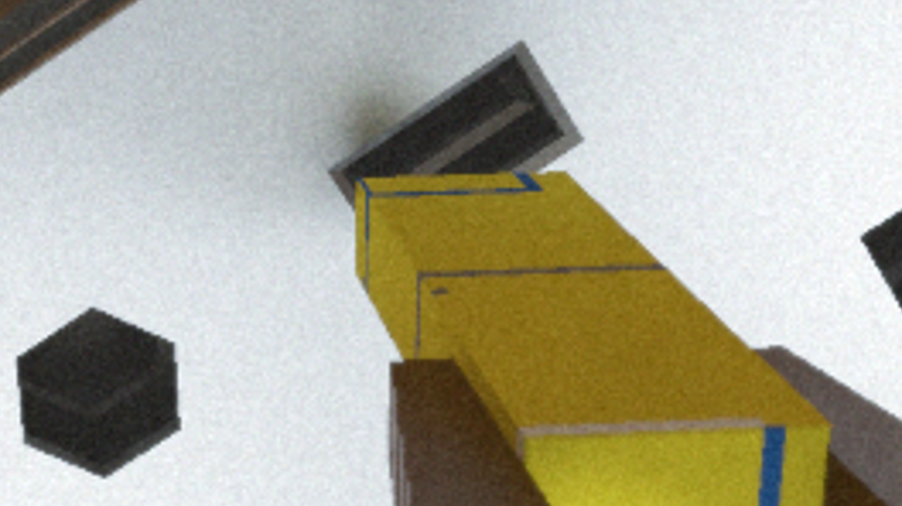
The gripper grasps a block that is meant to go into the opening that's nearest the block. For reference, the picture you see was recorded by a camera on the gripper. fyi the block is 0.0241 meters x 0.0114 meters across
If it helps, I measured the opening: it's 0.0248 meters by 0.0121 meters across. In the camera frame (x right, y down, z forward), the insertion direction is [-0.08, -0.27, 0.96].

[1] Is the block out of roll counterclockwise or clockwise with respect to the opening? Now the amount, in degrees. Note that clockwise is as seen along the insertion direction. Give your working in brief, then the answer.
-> Across its tip, its midline runs from [355, 225] to [562, 218]
Matched to the opening, that would run from [370, 278] to [548, 164]
So it's rolled about 33° clockwise
=> 33 degrees clockwise

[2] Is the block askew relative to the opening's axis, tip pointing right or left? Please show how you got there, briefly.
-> Tip at [459, 221]
50 mm back along its center line: [579, 376]
If it were straight, that would be at [598, 363]
The difference has a component of 17.5 px left
At about 10.77 px/mm, that's 17.5 / 10.77 = 1.6 mm
Its rear end leans asin(1.6 / 50) = 2° that way, so its tip points right
=> right

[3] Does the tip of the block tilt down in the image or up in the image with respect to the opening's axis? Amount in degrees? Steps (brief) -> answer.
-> Tip at [459, 221]
50 mm back along its center line: [579, 376]
If it were straight, that would be at [598, 363]
The difference has a component of 13.5 px down in the image
At about 10.45 px/mm, that's 13.5 / 10.45 = 1.3 mm
Its rear end leans asin(1.3 / 50) = 1° that way, so its tip points up in the image
=> 1 degree up

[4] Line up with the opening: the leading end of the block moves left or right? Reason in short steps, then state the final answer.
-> Tip at [459, 221], opening at [456, 155]
Gap along the axis ≈ 11.2 mm
Pushed straight in, it lands at [435, 198]
Its miss has a component of 18.5 px left
Scale that way ≈ 8.19 px/mm
Offset = 18.5 / 8.19 = 2.3 mm
=> right

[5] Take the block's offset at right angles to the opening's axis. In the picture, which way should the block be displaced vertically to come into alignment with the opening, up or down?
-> Up

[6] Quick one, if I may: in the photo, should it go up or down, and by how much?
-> Up, 5.2 mm

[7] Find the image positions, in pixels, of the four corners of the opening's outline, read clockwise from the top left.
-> [343, 173], [518, 55], [568, 137], [395, 252]

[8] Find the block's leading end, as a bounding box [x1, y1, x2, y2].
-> [354, 170, 565, 272]

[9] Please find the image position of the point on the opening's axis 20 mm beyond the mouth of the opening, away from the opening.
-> [502, 196]

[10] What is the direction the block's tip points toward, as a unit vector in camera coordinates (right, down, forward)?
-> [-0.05, -0.29, 0.96]
